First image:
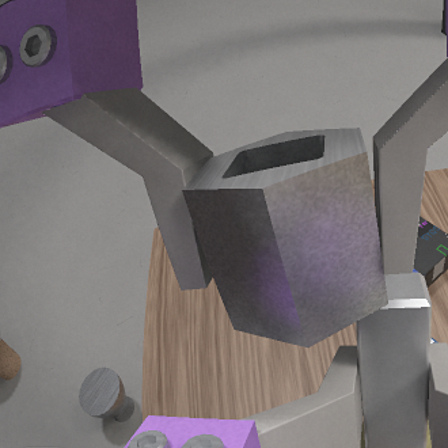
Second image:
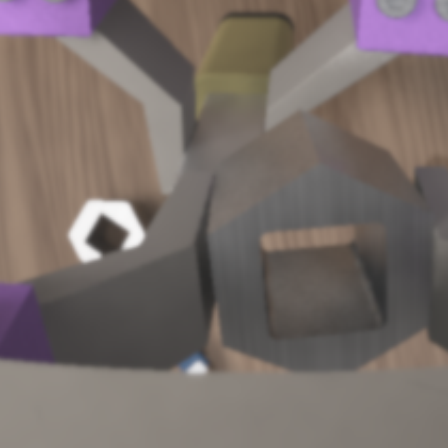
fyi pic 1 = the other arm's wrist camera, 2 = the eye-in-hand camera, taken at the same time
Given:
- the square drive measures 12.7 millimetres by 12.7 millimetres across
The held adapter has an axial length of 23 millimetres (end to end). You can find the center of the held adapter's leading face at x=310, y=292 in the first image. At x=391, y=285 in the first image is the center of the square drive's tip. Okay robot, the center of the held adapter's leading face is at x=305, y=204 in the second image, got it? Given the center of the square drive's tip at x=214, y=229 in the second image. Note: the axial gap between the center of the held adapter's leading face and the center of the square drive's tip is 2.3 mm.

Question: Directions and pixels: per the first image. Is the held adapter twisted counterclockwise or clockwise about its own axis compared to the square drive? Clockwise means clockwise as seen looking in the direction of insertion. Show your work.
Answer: Across its leading end, its midline runs from x=241, y=304 to x=383, y=280
Matched to the square drive, that would run from x=242, y=301 to x=383, y=283
So it's rolled about 4° counterclockwise
Answer: counterclockwise
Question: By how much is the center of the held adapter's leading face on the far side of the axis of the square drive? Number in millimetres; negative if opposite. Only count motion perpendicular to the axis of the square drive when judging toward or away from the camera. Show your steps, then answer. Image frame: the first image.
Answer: The first image: leading end at x=310, y=292, square drive at x=391, y=285
The second image: leading end at x=305, y=204, square drive at x=214, y=229
Let g be the gap along the axis, d the offset away from the first image's camera, and s the offset to the right in the first image
s ≈ -13.5 mm
In the first image it looks -0.7 mm out along the axis: 0.9 g + 0.43 d + 0.04 s = -0.7
In the second image it looks -6.1 mm out along the axis: 0.55 g + 0.8 d + 0.24 s = -6.1
Solving: g = 2.3 mm, d = -5.1 mm
Answer: -5.1
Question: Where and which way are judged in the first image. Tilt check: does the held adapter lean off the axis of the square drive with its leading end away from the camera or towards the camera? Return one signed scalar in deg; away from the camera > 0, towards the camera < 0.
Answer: 8
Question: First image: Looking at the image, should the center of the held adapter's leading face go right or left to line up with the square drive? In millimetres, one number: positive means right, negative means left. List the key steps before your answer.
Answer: Leading end at x=310, y=292, square drive at x=391, y=285
Gap along the axis ≈ 2.3 mm
Pushed straight on, it lands at x=312, y=305
Its miss has a component of 80.6 px left
Scale that way ≈ 5.99 px/mm
Offset = 80.6 / 5.99 = 13.5 mm
Answer: 13.5
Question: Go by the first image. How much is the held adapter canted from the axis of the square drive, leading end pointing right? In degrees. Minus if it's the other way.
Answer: 6
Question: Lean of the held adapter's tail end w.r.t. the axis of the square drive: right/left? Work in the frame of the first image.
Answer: left
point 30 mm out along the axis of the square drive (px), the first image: x=386, y=107
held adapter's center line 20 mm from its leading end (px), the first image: x=281, y=174
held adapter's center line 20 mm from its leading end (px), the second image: x=322, y=270
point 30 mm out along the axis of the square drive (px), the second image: x=182, y=375
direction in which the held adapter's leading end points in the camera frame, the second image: [-0.10, -0.23, 0.97]
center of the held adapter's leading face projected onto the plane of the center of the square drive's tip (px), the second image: x=305, y=196
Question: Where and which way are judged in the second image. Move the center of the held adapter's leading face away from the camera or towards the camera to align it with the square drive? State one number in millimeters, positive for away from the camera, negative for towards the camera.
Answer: 7.5
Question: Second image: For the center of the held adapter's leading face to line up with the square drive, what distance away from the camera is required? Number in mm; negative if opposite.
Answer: 7.5
